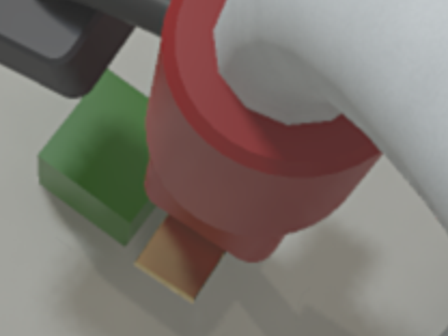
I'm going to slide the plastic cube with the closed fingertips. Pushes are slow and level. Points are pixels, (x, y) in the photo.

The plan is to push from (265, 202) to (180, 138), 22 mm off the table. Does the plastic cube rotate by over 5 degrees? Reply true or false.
true
